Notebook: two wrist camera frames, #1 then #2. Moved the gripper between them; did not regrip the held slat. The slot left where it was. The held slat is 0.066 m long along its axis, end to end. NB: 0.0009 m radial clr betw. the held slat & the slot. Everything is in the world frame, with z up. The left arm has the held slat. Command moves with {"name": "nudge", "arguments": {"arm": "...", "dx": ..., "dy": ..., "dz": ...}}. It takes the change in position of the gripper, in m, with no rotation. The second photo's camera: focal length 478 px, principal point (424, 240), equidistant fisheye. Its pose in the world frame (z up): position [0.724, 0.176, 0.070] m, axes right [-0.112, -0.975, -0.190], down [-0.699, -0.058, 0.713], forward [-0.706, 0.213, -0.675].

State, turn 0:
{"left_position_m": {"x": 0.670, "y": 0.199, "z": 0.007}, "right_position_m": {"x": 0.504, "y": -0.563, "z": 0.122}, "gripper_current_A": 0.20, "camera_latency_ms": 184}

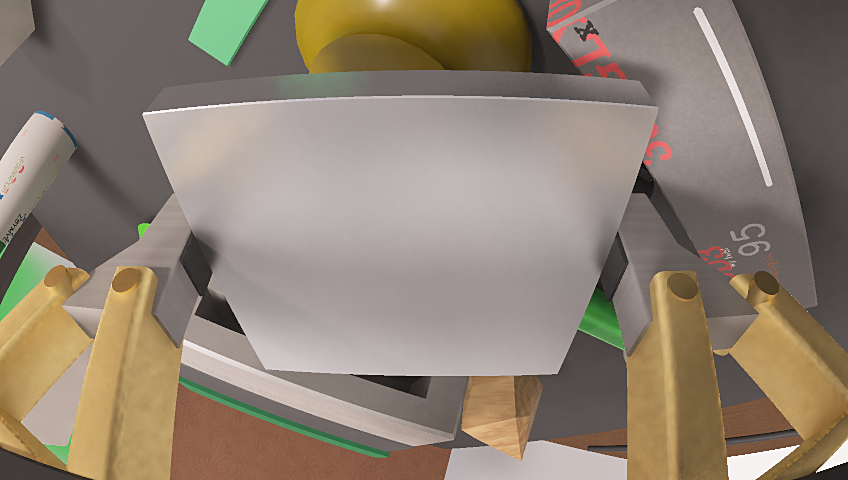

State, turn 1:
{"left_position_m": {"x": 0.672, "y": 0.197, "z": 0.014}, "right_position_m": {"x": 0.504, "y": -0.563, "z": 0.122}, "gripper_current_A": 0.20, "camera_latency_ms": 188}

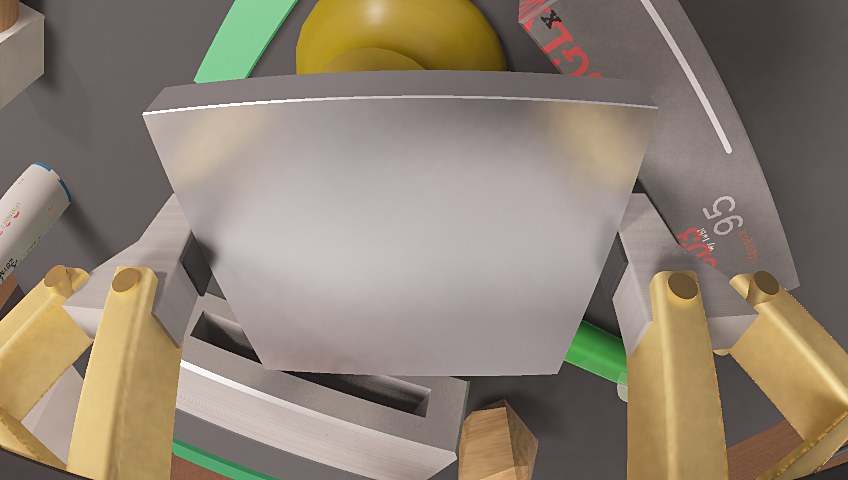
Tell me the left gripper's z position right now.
0.014

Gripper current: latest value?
0.20 A

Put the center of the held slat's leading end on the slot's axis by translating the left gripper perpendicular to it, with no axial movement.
{"name": "nudge", "arguments": {"arm": "left", "dx": 0.008, "dy": 0.020, "dz": -0.003}}

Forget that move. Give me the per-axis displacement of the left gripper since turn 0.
{"x": 0.002, "y": -0.002, "z": 0.007}

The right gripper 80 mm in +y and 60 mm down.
{"name": "nudge", "arguments": {"arm": "right", "dx": 0.000, "dy": 0.080, "dz": -0.060}}
